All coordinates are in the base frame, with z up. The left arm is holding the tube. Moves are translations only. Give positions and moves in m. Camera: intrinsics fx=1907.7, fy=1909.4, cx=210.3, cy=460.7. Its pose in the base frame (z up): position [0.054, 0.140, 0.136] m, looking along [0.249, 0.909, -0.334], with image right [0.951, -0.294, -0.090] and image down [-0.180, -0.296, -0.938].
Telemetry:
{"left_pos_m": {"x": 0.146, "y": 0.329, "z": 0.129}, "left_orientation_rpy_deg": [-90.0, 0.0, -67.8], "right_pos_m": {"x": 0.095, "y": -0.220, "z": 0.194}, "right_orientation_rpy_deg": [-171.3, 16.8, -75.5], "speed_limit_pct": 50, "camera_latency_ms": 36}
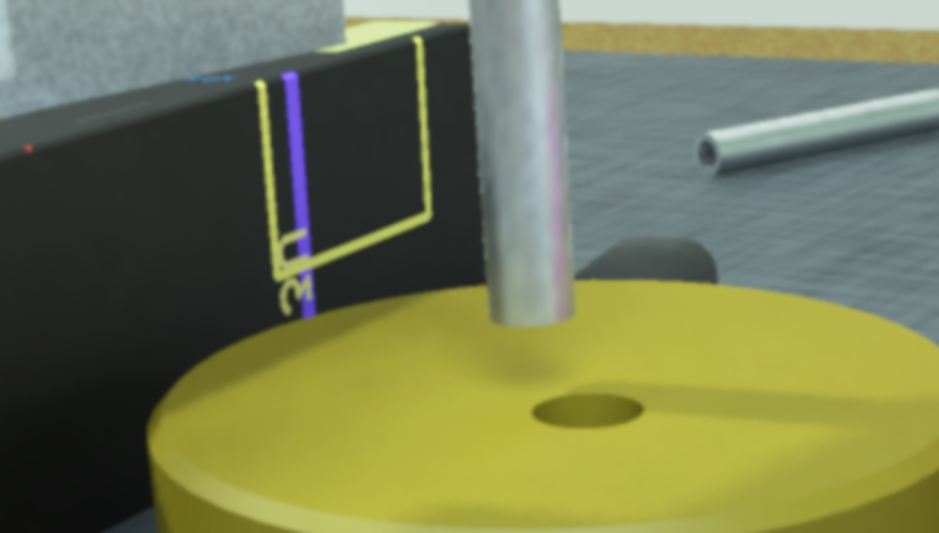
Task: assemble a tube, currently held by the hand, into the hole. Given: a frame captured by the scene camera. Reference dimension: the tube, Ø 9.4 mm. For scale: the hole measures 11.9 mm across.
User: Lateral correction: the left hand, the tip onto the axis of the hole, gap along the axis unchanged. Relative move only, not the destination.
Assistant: {"x": 0.001, "y": -0.010, "z": 0.000}

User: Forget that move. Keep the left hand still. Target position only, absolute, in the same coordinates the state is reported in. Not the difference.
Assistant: {"x": 0.146, "y": 0.329, "z": 0.129}
